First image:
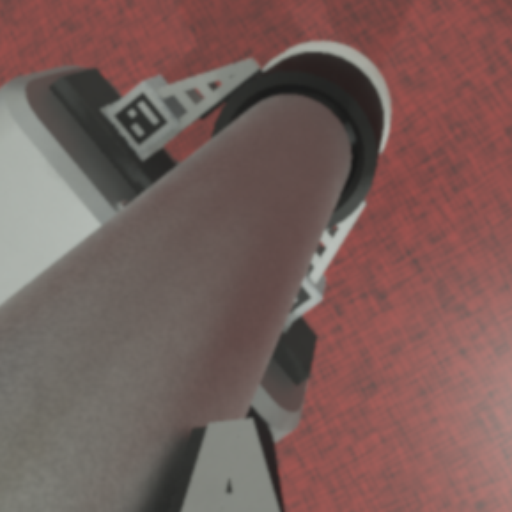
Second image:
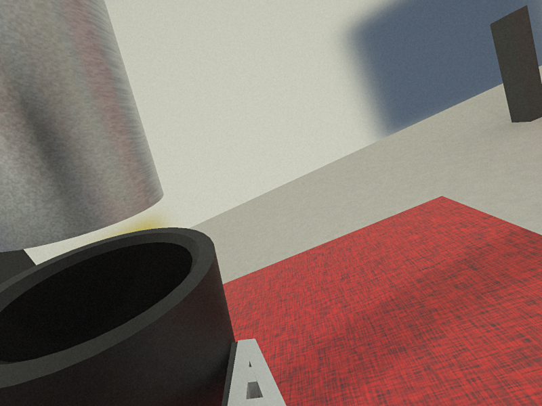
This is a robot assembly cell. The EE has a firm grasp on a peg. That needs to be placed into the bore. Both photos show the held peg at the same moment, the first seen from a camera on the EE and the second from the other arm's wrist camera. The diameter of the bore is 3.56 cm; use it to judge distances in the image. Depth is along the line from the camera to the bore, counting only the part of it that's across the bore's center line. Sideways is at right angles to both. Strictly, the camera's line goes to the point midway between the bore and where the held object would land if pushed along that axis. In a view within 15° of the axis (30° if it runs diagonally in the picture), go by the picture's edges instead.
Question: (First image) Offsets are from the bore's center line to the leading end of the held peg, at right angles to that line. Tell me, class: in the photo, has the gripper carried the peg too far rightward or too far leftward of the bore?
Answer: It has carried it too far rightward.
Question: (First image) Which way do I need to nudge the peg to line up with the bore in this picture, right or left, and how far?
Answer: Left, 2 mm
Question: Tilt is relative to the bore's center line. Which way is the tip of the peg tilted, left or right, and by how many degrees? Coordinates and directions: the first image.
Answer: Right, 2 degrees
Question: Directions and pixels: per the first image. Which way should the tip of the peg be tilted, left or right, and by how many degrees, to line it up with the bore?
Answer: Left, 2 degrees
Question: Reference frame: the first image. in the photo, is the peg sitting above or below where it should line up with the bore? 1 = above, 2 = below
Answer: 1
